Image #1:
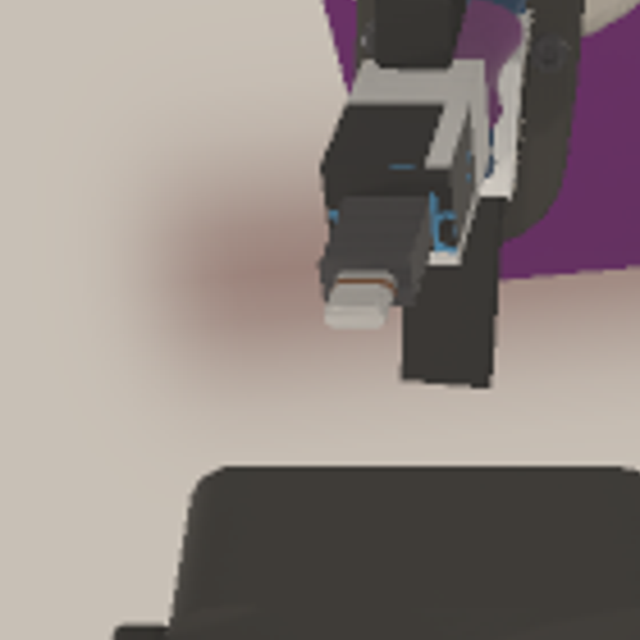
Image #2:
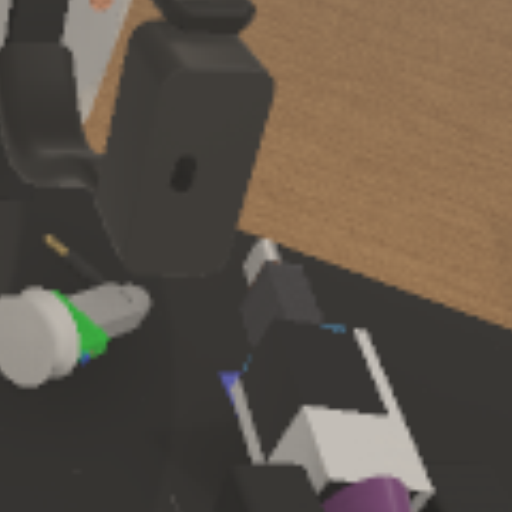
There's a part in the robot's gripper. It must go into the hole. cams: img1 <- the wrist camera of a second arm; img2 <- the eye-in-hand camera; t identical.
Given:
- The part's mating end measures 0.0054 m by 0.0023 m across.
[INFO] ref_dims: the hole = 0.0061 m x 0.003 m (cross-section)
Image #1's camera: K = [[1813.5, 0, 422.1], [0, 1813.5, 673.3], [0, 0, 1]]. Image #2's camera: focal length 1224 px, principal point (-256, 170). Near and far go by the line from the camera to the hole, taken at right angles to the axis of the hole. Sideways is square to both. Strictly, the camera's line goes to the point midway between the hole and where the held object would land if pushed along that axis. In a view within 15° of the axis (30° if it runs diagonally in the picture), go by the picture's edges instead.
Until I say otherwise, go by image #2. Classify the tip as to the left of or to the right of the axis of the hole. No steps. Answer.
right
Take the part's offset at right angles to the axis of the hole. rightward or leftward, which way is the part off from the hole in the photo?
rightward
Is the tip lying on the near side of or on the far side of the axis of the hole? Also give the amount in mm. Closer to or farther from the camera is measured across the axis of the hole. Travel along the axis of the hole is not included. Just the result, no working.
5.2 mm to the near side
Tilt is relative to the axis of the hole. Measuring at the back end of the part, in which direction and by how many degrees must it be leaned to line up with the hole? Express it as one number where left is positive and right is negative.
-8.9°
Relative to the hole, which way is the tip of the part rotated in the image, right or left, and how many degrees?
Right, 8.9 degrees
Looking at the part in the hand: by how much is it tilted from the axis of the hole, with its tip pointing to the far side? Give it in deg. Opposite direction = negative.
-5.5
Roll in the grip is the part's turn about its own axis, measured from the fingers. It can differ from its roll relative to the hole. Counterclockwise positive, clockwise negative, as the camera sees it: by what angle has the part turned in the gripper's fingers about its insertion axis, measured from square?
-6.6°
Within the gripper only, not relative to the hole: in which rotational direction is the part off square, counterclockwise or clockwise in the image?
Clockwise
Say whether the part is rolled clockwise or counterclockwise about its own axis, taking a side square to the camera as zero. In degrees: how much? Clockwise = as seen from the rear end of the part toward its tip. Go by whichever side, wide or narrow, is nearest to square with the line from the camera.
Can't tell exactly from this view: somewhere between 56.0 deg clockwise and 24.0 deg clockwise. A closer look or another angle would help.
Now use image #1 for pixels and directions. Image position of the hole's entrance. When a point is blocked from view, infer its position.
(421, 531)
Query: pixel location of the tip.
(354, 318)
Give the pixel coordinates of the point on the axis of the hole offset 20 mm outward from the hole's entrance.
(422, 381)
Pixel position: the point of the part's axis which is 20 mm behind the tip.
(397, 194)
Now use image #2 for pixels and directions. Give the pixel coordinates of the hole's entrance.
(183, 175)
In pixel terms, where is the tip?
(258, 255)
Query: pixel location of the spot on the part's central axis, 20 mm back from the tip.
(306, 388)
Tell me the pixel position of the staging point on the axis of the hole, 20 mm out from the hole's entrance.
(233, 257)
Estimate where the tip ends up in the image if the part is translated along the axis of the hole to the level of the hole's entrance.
(185, 139)
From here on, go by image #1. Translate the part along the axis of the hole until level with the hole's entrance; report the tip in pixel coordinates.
(341, 518)
